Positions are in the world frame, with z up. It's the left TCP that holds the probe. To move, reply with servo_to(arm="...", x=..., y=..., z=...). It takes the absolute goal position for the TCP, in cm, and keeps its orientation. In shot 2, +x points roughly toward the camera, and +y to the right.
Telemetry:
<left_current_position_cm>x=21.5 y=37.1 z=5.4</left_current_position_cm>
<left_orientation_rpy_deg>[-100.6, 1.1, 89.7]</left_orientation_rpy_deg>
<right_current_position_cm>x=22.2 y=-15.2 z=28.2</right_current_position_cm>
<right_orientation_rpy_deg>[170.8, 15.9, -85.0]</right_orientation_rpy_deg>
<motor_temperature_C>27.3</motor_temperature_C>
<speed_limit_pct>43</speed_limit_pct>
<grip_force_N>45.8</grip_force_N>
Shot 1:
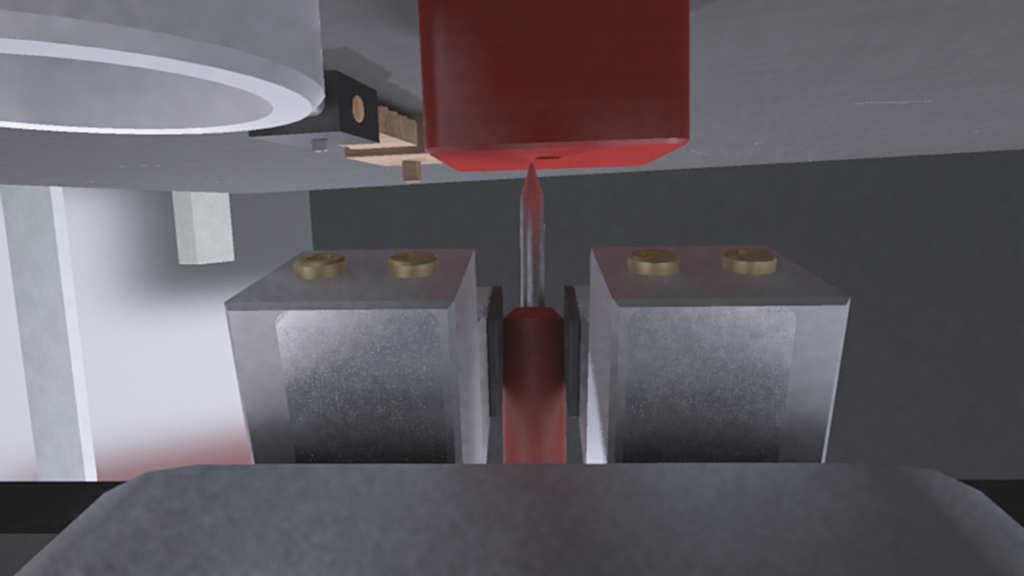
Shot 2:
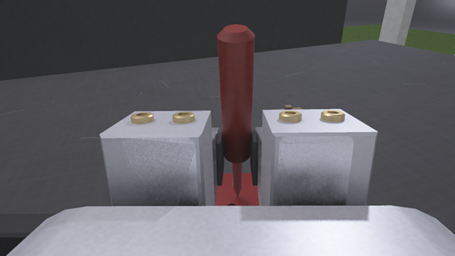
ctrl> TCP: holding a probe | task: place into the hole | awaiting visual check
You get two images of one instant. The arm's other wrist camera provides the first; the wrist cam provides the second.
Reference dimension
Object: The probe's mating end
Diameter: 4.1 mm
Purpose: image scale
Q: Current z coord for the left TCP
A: 5.4
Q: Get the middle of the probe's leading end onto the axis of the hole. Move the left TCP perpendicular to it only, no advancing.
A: servo_to(arm="left", x=22.2, y=36.8, z=5.4)
